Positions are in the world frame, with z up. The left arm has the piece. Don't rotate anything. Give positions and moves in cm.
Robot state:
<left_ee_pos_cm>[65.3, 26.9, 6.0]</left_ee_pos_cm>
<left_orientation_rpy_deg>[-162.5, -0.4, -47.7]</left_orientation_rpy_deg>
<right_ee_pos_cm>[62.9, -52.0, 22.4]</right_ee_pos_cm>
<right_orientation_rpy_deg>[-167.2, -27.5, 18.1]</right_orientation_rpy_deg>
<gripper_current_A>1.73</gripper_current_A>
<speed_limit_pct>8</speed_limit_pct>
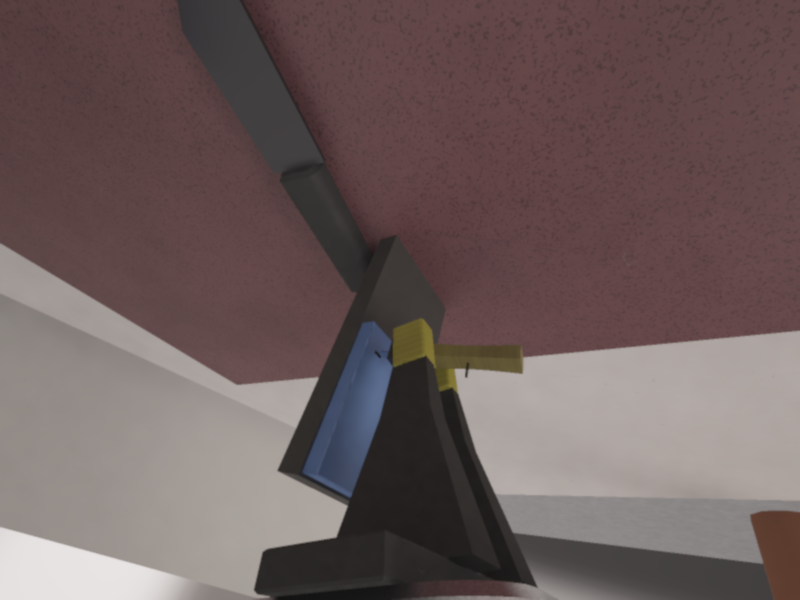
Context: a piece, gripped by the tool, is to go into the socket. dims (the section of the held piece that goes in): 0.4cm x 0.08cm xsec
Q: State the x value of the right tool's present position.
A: 62.9 cm
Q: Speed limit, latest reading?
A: 8%
